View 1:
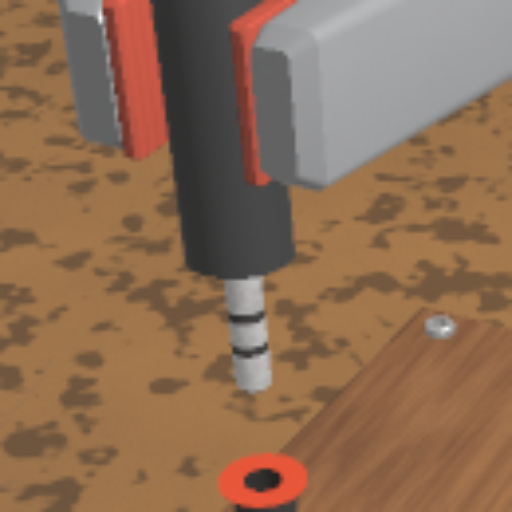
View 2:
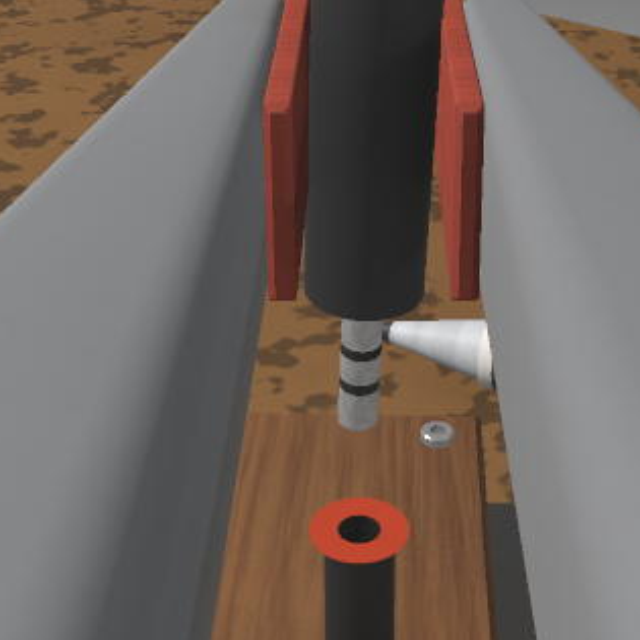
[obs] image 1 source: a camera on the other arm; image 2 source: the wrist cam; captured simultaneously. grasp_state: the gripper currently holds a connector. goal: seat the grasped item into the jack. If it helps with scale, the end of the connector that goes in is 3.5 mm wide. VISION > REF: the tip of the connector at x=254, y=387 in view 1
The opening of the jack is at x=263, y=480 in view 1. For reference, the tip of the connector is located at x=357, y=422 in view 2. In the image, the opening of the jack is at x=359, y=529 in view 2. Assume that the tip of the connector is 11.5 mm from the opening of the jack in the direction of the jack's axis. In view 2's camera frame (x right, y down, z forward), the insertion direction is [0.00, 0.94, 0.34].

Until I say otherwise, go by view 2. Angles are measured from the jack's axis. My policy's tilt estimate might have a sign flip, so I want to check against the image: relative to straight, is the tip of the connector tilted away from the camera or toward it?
The tip is tilted away from the camera.
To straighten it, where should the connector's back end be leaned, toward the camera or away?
It should be leaned away from the camera.
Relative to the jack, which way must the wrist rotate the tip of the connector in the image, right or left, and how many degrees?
Right, 3 degrees
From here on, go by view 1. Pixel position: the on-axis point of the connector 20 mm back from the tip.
x=233, y=195
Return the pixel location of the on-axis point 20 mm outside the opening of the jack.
x=245, y=311
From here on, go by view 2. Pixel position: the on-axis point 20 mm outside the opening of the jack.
x=358, y=338
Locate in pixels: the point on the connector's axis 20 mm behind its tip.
x=367, y=225
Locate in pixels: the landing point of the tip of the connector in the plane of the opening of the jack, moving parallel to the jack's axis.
x=358, y=529
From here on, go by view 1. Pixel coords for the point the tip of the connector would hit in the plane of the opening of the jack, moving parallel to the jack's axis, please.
x=264, y=480
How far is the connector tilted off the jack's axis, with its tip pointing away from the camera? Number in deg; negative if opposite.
-4
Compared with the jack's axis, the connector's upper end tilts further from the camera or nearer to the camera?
further
